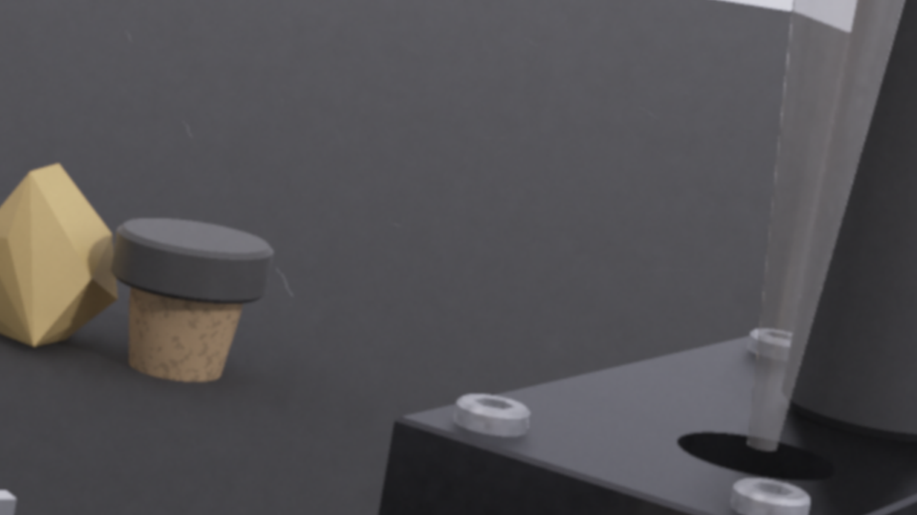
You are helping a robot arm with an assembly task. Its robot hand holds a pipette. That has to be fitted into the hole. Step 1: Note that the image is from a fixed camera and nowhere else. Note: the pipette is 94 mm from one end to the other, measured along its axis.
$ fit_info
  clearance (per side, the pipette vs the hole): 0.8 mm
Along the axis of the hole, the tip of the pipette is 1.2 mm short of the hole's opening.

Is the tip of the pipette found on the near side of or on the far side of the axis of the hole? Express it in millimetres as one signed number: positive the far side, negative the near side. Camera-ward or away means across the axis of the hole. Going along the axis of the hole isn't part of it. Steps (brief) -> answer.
Lower end at x=761, y=446, hole at x=756, y=455
Gap along the axis ≈ 1.2 mm
Pushed straight in, it lands at x=758, y=460
Its miss has a component of 4.5 px to the near side
Scale that way ≈ 2.9 px/mm
Offset = 4.5 / 2.9 = 1.6 mm
So: -1.6

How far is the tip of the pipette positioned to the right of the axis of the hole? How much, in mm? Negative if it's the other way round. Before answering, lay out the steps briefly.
Lower end at x=761, y=446, hole at x=756, y=455
Gap along the axis ≈ 1.2 mm
Pushed straight in, it lands at x=758, y=460
Its miss has a component of 3.0 px right
Scale that way ≈ 12.26 px/mm
Offset = 3.0 / 12.26 = 0.2 mm
So: 0.2
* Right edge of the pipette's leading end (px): x=775, y=449
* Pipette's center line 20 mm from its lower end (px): x=807, y=207
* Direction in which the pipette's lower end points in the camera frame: [-0.18, 0.97, 0.13]
